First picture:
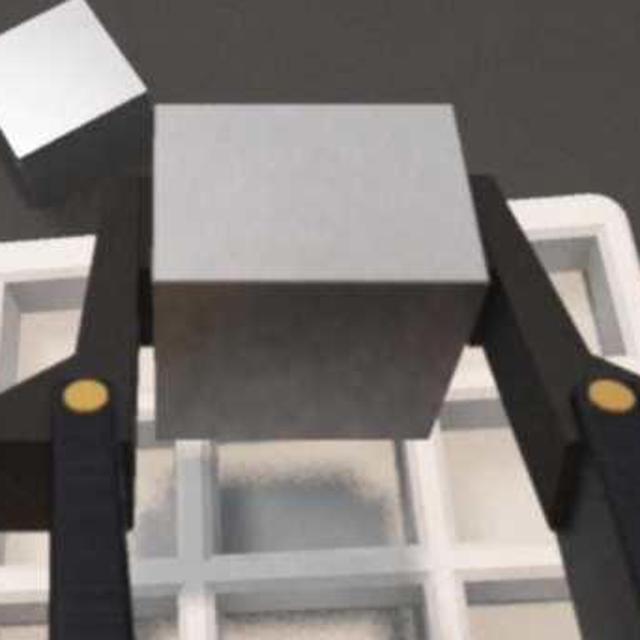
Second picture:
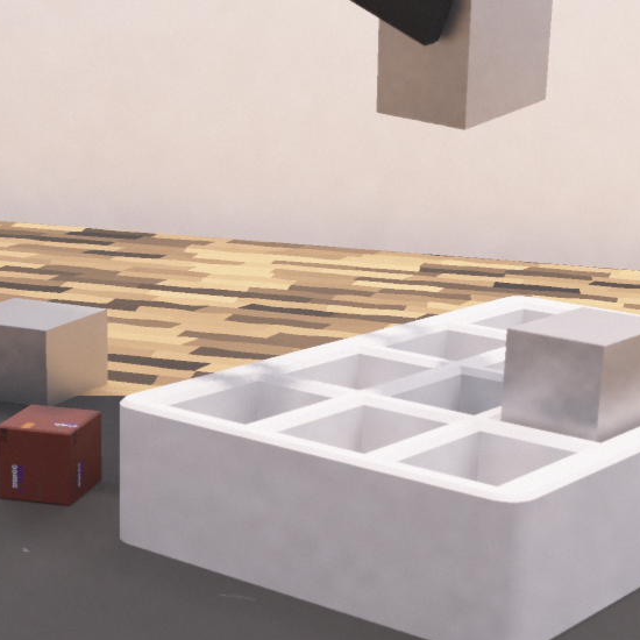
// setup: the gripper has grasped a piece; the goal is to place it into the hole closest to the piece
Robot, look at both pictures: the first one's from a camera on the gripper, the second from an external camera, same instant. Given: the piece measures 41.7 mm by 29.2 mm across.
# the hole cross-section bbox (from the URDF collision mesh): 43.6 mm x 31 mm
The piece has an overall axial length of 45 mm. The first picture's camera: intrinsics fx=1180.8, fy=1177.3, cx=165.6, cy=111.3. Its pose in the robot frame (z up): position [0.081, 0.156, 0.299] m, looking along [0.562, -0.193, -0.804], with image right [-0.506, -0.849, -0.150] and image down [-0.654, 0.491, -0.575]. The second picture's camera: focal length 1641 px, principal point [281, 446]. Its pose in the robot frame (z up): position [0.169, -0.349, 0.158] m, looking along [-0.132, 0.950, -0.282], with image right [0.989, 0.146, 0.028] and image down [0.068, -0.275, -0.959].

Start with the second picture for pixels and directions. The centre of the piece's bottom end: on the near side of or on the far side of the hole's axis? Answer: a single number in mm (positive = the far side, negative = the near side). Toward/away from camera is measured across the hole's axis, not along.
3.9

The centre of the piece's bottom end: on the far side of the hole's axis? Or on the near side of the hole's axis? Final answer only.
far side

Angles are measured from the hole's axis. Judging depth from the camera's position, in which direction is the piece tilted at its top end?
Toward the camera's position
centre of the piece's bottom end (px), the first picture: [285, 355]
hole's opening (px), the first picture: [308, 474]
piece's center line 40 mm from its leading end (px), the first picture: [308, 210]
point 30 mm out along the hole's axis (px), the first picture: [301, 425]
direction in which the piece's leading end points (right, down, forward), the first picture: [0.00, 0.65, 0.76]
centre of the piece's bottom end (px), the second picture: [462, 106]
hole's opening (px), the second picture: [466, 389]
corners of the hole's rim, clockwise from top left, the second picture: [379, 392], [461, 367], [550, 385], [471, 412]
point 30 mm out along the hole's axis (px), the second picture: [472, 287]
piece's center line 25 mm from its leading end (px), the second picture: [466, 15]
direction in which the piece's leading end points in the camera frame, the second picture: [0.00, 0.90, 0.44]
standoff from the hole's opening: 80.5 mm
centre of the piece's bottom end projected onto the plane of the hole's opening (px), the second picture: [446, 384]
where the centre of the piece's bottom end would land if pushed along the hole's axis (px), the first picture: [311, 507]

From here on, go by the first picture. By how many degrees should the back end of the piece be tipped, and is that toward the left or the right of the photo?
9°, toward the left.
